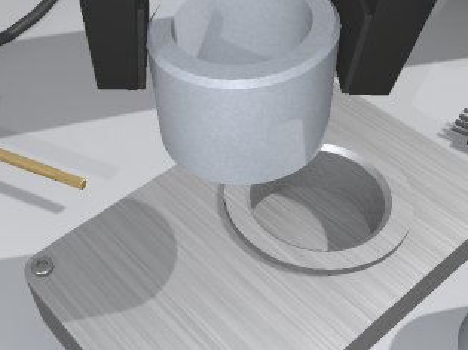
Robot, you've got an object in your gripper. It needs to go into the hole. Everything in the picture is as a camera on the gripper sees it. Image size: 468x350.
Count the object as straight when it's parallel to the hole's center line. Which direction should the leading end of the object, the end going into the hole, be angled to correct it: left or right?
left
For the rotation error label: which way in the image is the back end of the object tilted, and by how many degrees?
Left, 3.9°
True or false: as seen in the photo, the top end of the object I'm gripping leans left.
True
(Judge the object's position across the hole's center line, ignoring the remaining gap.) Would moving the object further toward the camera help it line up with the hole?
No
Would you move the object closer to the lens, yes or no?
No
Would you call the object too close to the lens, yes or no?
Yes
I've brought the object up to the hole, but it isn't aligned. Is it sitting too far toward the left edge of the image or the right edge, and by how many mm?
The left edge, 20.5 mm
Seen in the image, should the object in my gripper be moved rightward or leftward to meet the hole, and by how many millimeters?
Rightward, 20.5 mm
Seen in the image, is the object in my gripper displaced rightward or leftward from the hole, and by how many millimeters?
Leftward, 20.5 mm
